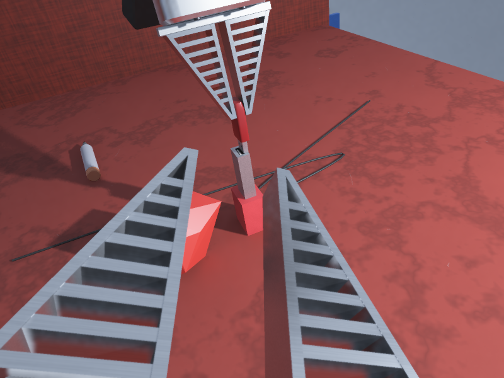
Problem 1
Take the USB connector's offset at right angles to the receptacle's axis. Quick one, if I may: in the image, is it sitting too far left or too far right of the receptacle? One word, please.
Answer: right

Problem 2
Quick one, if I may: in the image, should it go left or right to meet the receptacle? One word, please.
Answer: left
